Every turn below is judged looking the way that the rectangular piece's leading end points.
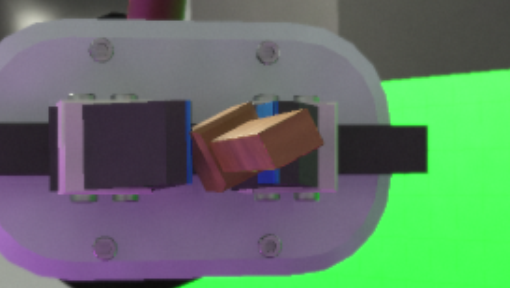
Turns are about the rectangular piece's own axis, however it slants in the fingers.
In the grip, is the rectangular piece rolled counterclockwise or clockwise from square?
Clockwise

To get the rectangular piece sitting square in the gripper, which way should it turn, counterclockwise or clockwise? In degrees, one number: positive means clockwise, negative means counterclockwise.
-27
